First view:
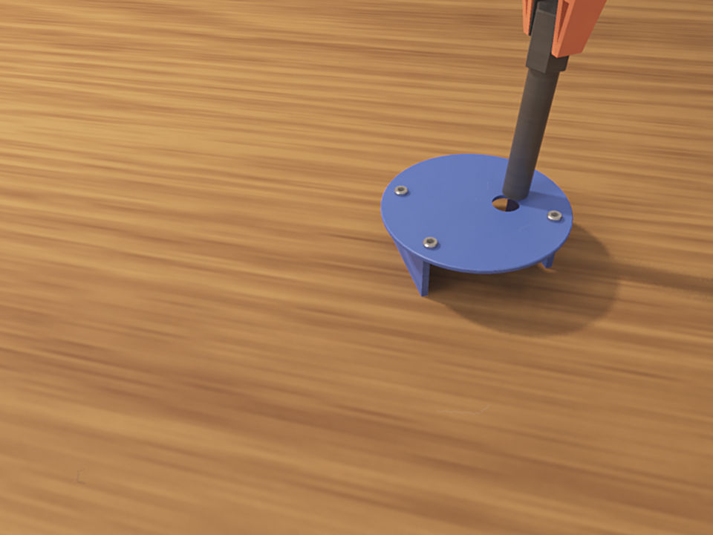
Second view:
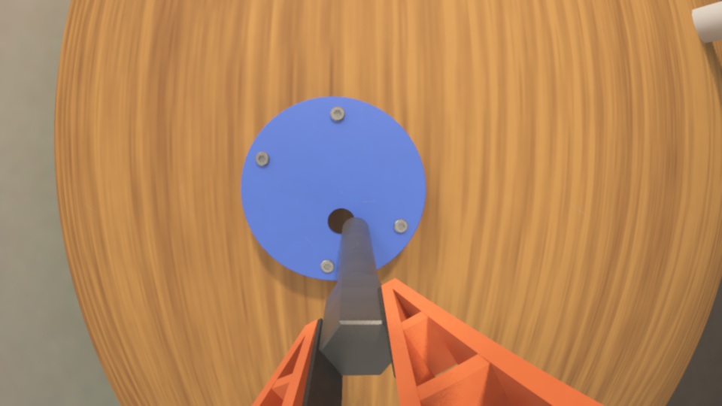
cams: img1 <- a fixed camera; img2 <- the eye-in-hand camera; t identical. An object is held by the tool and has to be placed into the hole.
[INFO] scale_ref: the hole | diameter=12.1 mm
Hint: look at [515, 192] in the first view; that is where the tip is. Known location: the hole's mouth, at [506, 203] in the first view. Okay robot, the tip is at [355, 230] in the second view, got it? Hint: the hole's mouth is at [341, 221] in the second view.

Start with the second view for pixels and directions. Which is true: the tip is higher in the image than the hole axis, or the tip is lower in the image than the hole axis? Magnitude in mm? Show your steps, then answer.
Tip at [355, 230], hole at [341, 221]
Gap along the axis ≈ 1.9 mm
Pushed straight in, it lands at [355, 229]
Its miss has a component of 7.2 px down in the image
Scale that way ≈ 2.23 px/mm
Offset = 7.2 / 2.23 = 3.2 mm
=> lower, 3.2 mm

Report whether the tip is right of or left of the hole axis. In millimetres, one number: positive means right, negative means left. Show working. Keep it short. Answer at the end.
Tip at [355, 230], hole at [341, 221]
Gap along the axis ≈ 1.9 mm
Pushed straight in, it lands at [355, 229]
Its miss has a component of 14.2 px right
Scale that way ≈ 2.3 px/mm
Offset = 14.2 / 2.3 = 6.2 mm
=> 6.2

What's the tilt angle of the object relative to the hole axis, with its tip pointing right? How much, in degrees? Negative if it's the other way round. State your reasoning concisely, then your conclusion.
Tip at [355, 230]
50 mm back along its center line: [358, 283]
If it were straight, that would be at [360, 276]
The difference has a component of 2.6 px left
At about 3.63 px/mm, that's 2.6 / 3.63 = 0.7 mm
Its back end leans asin(0.7 / 50) = 1° that way, so its tip points right
=> 1

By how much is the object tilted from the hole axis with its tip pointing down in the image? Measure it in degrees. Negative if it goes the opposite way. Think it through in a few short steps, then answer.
Tip at [355, 230]
50 mm back along its center line: [358, 283]
If it were straight, that would be at [360, 276]
The difference has a component of 7.0 px down in the image
At about 3.28 px/mm, that's 7.0 / 3.28 = 2.1 mm
Its back end leans asin(2.1 / 50) = 2° that way, so its tip points up in the image
=> -2
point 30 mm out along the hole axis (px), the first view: [516, 143]
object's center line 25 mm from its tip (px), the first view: [526, 143]
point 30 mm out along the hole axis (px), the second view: [339, 242]
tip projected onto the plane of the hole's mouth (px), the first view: [514, 195]

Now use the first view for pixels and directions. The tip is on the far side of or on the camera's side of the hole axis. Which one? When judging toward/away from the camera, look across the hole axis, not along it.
far side
